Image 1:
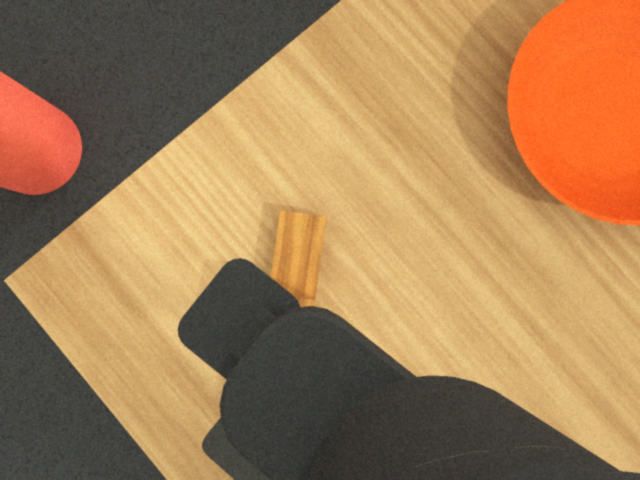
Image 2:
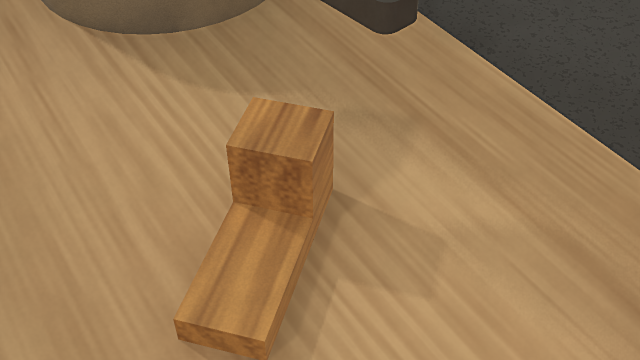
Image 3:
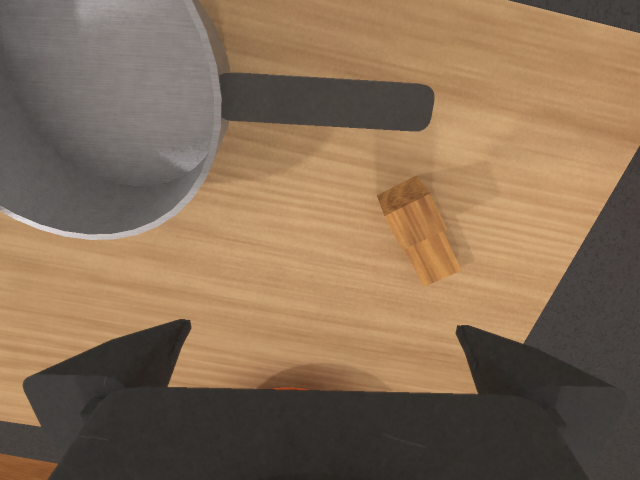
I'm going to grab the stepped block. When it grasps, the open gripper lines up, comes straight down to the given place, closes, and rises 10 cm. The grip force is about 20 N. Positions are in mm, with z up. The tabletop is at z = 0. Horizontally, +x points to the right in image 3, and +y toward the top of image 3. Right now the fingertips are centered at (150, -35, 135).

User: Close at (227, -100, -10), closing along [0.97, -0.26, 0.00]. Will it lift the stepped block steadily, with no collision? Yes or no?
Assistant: No
